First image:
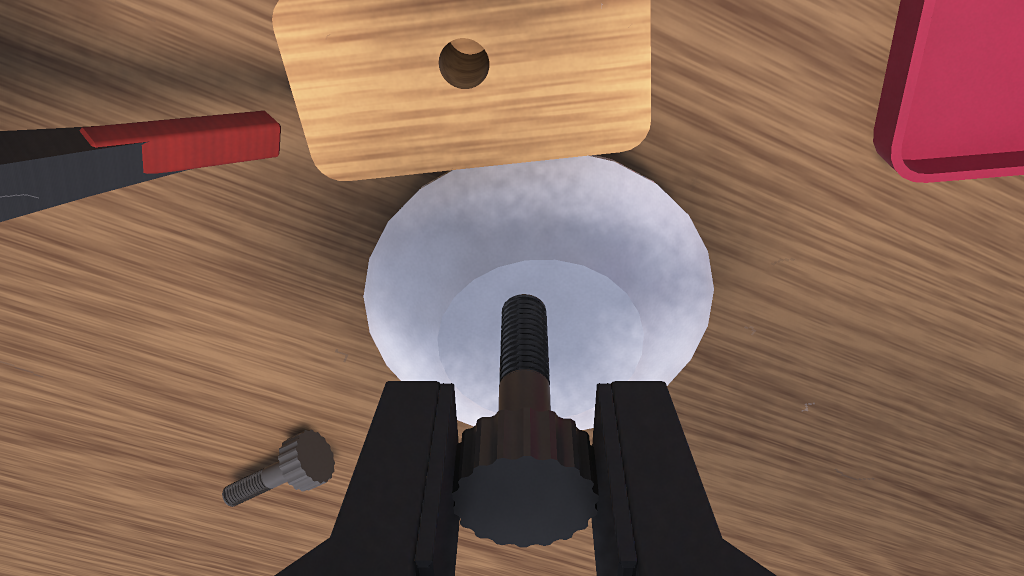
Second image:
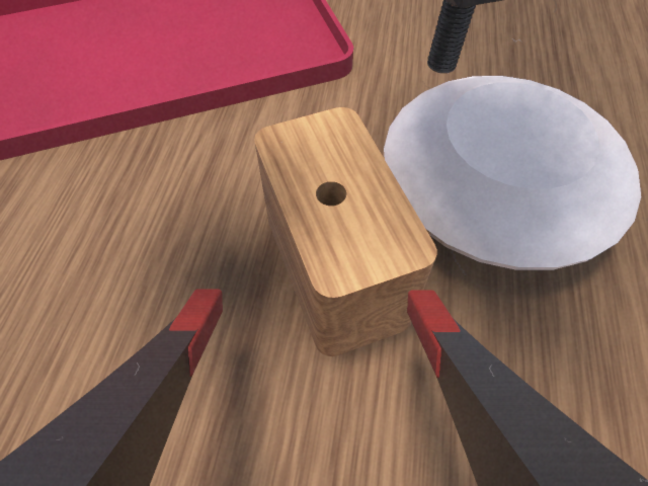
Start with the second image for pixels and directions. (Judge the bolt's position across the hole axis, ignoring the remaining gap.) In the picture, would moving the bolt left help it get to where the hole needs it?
Yes

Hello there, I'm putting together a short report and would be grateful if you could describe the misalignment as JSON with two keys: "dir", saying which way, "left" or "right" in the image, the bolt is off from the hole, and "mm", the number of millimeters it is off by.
{"dir": "right", "mm": 25.9}

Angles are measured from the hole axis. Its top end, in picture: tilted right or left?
right

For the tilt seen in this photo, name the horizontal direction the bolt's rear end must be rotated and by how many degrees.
Left, 3°

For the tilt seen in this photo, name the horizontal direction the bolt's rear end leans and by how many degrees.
Right, 3°

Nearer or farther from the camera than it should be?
farther
